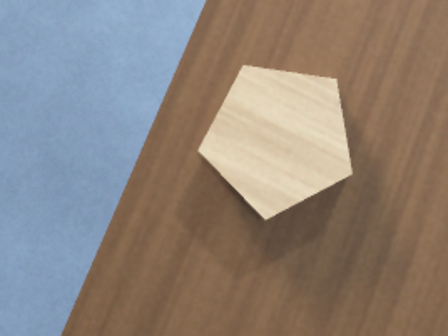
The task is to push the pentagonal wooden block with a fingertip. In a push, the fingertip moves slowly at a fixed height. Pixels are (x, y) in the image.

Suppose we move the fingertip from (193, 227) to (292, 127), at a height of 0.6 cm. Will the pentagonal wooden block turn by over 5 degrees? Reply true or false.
false
